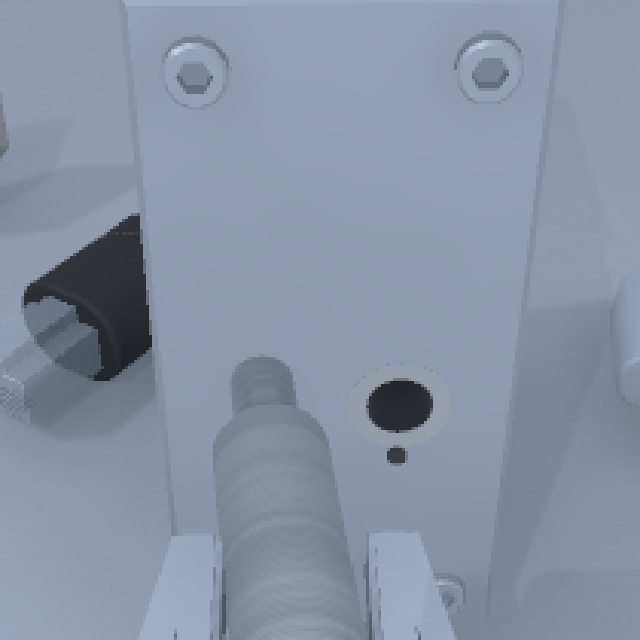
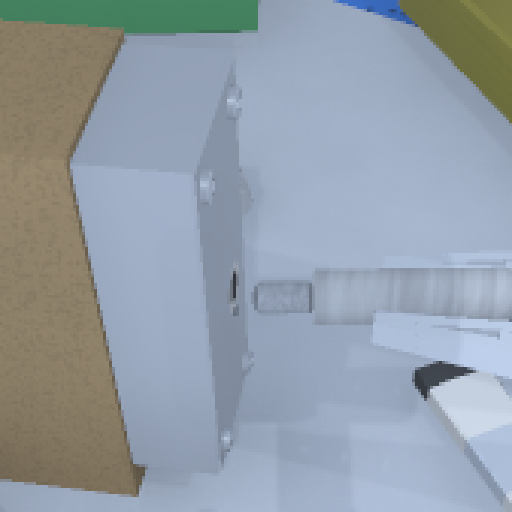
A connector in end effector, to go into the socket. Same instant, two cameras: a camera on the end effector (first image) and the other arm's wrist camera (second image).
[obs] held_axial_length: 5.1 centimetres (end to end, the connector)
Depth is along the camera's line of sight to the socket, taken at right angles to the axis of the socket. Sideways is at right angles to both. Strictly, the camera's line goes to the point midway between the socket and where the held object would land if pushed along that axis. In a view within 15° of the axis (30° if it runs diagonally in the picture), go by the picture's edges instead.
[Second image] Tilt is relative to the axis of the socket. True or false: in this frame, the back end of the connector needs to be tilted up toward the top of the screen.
False
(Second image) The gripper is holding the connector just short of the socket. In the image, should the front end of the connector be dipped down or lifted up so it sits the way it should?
up
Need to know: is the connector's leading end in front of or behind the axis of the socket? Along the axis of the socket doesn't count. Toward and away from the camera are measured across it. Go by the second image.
In front
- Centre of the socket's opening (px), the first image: x=399, y=405
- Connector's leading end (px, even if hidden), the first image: x=260, y=377
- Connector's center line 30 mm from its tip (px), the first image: x=293, y=611
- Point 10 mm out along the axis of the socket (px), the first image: x=406, y=475
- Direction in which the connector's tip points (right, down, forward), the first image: [-0.10, -0.68, 0.73]
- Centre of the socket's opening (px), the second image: x=234, y=287
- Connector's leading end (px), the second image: x=254, y=298
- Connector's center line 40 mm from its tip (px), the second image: x=477, y=296
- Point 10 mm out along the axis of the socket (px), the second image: x=283, y=292
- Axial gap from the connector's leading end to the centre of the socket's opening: 6.8 mm
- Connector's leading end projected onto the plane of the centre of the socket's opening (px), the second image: x=218, y=294
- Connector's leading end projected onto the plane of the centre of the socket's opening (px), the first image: x=261, y=331
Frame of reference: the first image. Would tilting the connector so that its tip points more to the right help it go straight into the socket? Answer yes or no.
yes
